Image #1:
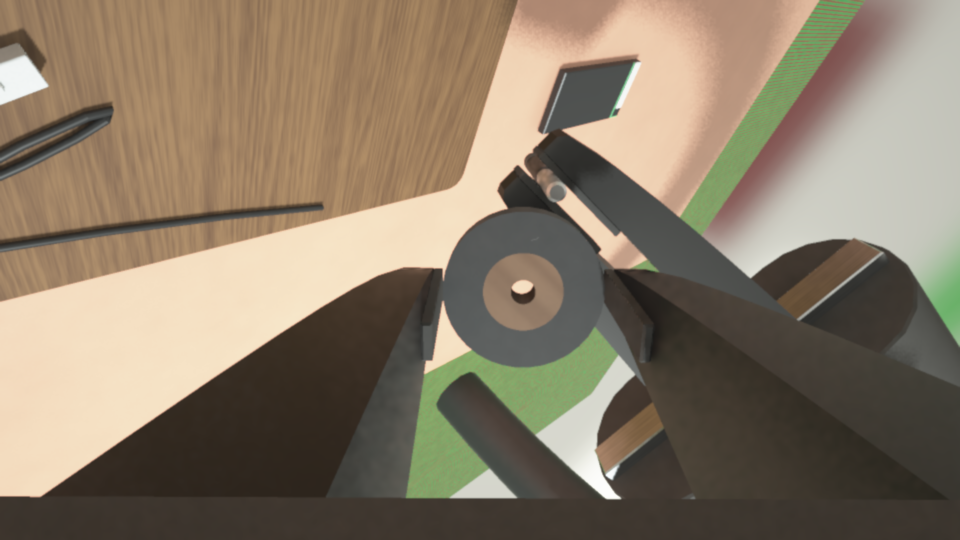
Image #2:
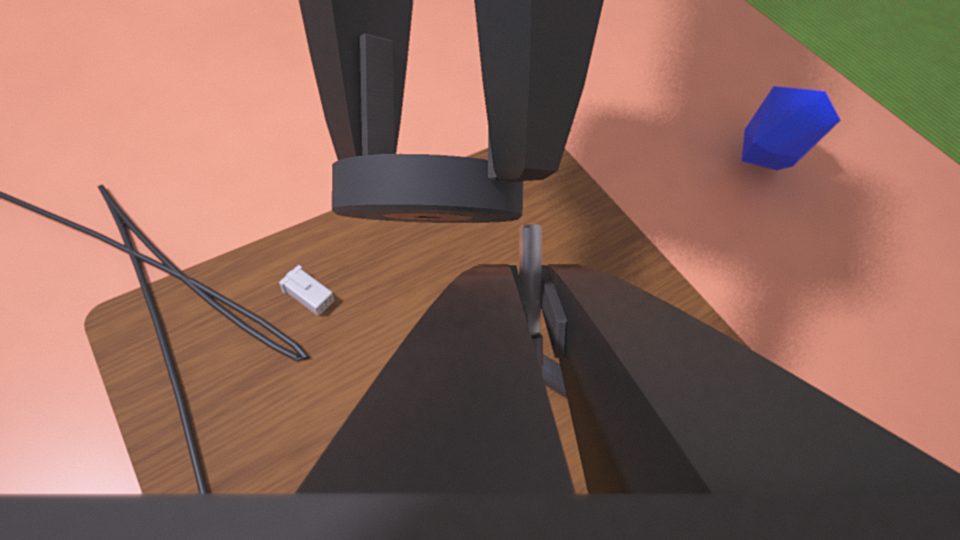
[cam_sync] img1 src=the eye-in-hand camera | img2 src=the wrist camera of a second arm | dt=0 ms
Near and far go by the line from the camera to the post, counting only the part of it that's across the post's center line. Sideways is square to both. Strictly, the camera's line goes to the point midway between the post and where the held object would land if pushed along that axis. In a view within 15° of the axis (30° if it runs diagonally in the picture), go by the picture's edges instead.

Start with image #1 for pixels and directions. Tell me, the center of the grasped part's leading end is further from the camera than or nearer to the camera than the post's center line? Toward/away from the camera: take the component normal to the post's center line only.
further

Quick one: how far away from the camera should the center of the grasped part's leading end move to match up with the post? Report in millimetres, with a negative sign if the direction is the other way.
-17.8

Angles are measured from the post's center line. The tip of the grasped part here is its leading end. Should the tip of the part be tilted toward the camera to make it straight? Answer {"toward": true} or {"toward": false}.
{"toward": true}

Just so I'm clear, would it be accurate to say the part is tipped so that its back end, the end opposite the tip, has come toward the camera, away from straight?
Yes

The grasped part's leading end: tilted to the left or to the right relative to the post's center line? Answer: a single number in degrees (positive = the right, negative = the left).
0
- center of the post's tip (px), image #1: (557, 192)
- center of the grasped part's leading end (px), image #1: (521, 282)
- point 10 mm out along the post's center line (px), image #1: (562, 199)
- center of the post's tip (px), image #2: (530, 224)
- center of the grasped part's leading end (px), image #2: (428, 217)
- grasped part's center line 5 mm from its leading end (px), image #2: (428, 193)
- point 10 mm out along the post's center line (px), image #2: (531, 180)
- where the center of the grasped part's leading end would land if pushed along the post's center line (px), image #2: (428, 225)
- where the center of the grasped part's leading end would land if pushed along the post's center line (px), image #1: (521, 280)

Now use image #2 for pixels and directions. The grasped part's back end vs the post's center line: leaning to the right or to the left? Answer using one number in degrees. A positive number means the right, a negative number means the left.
1
